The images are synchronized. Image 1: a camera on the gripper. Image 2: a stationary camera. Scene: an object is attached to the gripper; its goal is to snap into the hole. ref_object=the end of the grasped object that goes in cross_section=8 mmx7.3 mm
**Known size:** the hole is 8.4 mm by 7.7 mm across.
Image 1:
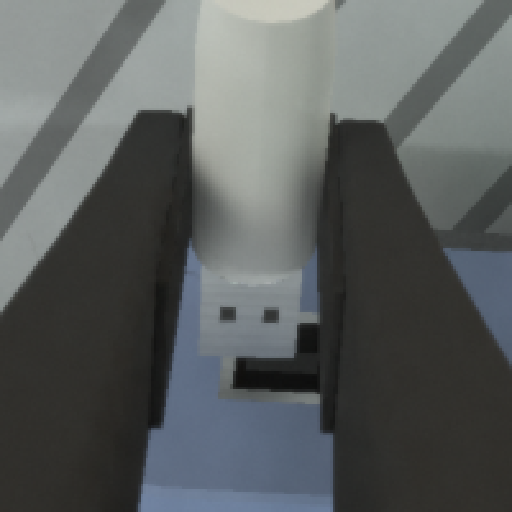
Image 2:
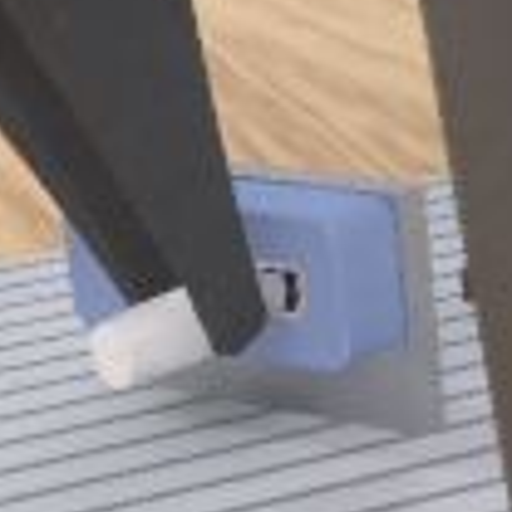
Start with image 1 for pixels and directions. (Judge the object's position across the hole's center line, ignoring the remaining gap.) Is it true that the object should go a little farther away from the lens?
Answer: Yes
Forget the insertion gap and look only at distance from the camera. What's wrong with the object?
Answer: Too close to the camera.
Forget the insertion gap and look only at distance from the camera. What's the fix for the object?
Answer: Move it away from the camera.
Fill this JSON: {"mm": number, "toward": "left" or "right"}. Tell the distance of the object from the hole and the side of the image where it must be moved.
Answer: {"mm": 3.2, "toward": "right"}
